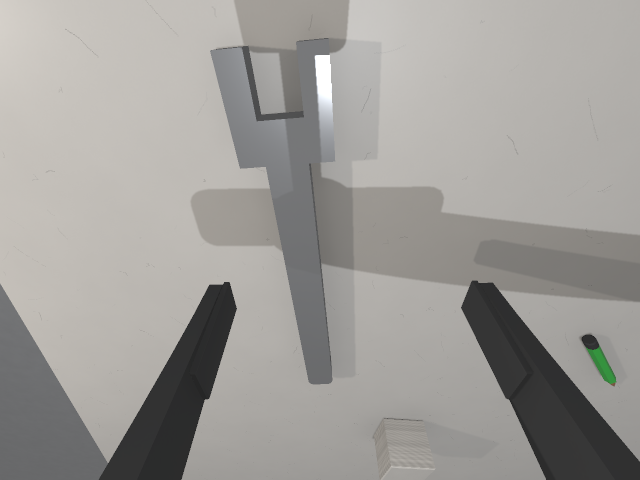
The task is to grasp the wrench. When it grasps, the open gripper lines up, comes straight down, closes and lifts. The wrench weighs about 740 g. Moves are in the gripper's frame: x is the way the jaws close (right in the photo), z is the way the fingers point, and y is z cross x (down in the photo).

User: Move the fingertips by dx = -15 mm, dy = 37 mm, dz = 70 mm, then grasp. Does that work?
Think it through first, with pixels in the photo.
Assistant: Open fingertips: (247, 257) and (387, 256)
Their height above the table: 4 mm
Way in: clear.
The fingers overlap it by 9 mm from their tips.
Width at the pads: 22 mm
Once gripped, the pads press on it head-on.
Weight: about 740 g
Center of mass: (303, 261), 2 mm horizontally from the middle of where it's gripped
The pads can hold that.
Answer: Yes.

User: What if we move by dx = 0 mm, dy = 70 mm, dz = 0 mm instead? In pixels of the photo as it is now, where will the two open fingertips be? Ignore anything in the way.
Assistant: (257, 382) and (430, 382)

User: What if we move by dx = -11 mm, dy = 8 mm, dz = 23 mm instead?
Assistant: (226, 272) and (420, 270)
